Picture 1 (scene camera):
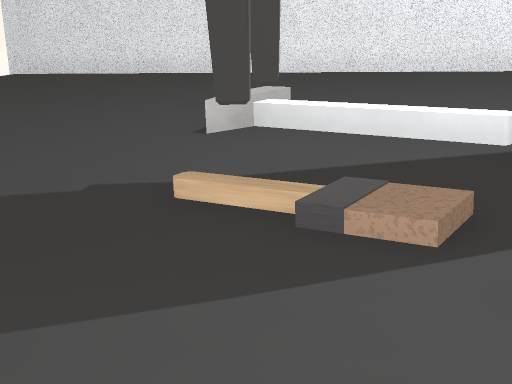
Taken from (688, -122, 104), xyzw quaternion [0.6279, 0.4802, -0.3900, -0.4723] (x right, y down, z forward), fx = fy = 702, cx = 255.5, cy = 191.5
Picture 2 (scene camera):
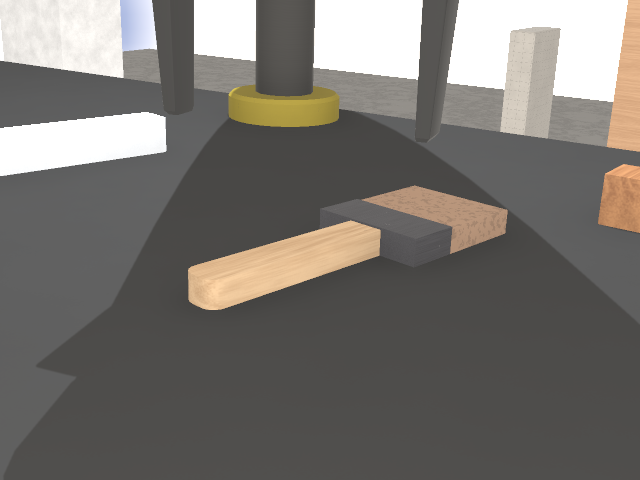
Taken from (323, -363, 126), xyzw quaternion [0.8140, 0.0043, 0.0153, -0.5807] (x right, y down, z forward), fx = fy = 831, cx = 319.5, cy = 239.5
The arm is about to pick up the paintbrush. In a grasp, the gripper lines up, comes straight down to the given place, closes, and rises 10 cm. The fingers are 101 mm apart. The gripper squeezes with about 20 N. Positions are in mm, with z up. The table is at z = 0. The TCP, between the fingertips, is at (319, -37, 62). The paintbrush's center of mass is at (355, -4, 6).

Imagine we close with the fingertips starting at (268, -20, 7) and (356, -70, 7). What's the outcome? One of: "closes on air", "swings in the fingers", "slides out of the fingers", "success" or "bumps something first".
success
